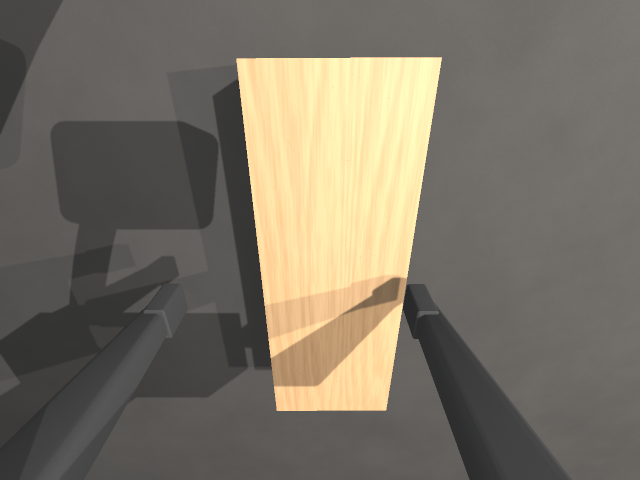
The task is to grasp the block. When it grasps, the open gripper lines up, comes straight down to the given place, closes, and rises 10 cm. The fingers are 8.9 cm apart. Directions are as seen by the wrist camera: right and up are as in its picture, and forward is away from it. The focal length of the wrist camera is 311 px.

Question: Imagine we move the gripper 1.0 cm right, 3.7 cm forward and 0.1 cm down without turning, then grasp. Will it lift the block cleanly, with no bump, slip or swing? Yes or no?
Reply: Yes

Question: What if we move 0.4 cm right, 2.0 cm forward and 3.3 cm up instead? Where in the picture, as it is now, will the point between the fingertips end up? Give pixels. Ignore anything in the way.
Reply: (305, 219)

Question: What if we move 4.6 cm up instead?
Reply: (295, 184)

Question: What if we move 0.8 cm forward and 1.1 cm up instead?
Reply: (297, 268)
